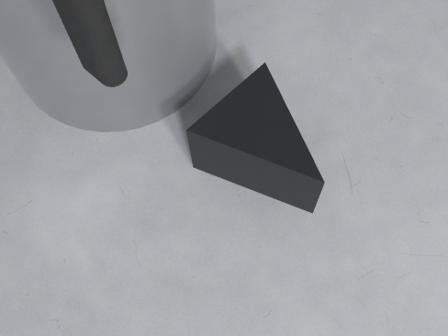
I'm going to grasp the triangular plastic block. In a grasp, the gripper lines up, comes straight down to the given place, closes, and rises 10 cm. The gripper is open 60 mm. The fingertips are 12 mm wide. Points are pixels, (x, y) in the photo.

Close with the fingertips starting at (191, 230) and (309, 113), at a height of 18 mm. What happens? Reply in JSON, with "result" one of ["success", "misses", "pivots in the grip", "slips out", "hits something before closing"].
{"result": "success"}
